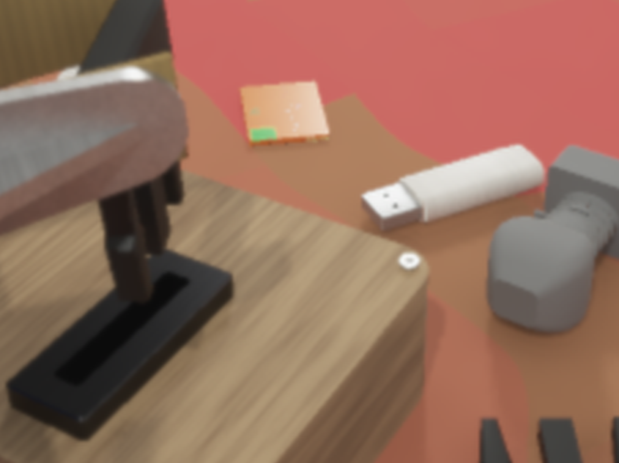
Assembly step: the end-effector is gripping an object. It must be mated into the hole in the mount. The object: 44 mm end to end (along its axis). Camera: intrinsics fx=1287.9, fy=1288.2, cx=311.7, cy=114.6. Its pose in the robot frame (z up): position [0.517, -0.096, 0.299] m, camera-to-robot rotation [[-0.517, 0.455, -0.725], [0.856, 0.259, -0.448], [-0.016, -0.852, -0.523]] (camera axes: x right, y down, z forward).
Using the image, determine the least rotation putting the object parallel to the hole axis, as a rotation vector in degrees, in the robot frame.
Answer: [-3, -3, 0]
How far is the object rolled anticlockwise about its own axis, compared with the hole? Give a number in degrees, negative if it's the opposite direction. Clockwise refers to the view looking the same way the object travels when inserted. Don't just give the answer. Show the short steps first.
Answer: Across its leading end, its midline runs from (138, 244) to (167, 245)
Matched to the hole, that would run from (141, 241) to (165, 249)
So it's rolled about 24° anticlockwise
Final answer: 24
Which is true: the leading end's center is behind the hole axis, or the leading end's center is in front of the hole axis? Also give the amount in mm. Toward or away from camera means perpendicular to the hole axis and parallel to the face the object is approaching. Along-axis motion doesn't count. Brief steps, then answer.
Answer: Leading end at (153, 245), hole at (125, 325)
Gap along the axis ≈ 23.1 mm
Pushed straight in, it lands at (162, 339)
Its miss has a component of 19.2 px toward the viewer
Scale that way ≈ 3.35 px/mm
Offset = 19.2 / 3.35 = 5.7 mm
Final answer: In front, 5.7 mm
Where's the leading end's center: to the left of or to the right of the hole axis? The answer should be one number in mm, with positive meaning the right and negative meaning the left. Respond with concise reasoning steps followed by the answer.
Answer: Leading end at (153, 245), hole at (125, 325)
Gap along the axis ≈ 23.1 mm
Pushed straight in, it lands at (162, 339)
Its miss has a component of 35.8 px to the right
Scale that way ≈ 5.14 px/mm
Offset = 35.8 / 5.14 = 7.0 mm
Final answer: 7.0
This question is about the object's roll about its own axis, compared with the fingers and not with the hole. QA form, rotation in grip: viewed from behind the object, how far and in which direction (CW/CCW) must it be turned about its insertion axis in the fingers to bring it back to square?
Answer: 28° CCW
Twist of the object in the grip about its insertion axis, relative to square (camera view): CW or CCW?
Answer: CW
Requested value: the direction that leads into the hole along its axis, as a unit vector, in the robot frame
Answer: [0.00, 0.00, -1.00]
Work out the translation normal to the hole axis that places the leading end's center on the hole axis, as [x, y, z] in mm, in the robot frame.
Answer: [0.3, -9.0, 0.0]
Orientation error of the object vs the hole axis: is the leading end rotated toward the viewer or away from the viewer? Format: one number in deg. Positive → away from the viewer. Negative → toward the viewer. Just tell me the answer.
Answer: 0
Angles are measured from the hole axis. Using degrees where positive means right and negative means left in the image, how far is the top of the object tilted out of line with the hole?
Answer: -4°
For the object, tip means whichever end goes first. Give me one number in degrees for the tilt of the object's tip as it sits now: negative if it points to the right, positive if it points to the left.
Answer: -4°
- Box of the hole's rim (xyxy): [50, 270, 192, 387]
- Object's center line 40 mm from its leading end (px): (118, 58)
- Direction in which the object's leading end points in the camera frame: [0.08, 0.84, 0.53]
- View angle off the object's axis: 53 degrees
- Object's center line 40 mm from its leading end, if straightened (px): (134, 56)
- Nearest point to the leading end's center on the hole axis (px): (113, 231)
